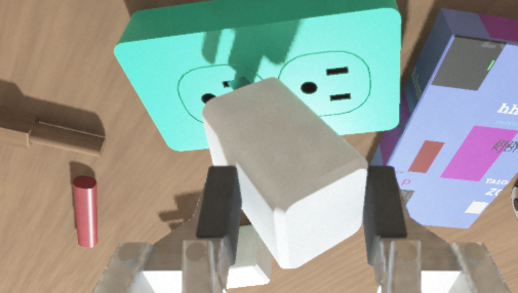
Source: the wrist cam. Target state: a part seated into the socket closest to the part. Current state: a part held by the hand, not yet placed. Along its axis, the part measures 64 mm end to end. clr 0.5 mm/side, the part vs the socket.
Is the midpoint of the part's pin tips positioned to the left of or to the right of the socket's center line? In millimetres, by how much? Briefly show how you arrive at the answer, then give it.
Tip at [225, 99], socket at [224, 97]
Gap along the axis ≈ 5.1 mm
Pushed straight in, it lands at [227, 89]
Its miss has a component of 1.1 px to the right
Scale that way ≈ 2.73 px/mm
Offset = 1.1 / 2.73 = 0.4 mm
So: 0.4 mm right

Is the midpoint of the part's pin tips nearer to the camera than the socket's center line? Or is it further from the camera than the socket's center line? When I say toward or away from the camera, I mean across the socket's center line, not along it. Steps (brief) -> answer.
Tip at [225, 99], socket at [224, 97]
Gap along the axis ≈ 5.1 mm
Pushed straight in, it lands at [227, 89]
Its miss has a component of 8.2 px nearer to the camera
Scale that way ≈ 1.95 px/mm
Offset = 8.2 / 1.95 = 4.2 mm
So: nearer

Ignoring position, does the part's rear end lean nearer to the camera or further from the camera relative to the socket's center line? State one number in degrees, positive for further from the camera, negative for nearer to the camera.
-16

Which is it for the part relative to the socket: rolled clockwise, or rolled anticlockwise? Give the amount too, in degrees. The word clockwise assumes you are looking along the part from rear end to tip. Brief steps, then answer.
Across its tip, its midline runs from [204, 107] to [245, 91]
Matched to the socket, that would run from [205, 109] to [245, 88]
So it's rolled about 9° clockwise
So: 9 degrees clockwise

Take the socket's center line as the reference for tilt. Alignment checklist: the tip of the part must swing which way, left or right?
right
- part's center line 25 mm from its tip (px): [258, 137]
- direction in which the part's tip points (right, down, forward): [-0.54, -0.53, 0.66]
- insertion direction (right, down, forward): [0.00, -0.71, 0.70]
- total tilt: 33 degrees
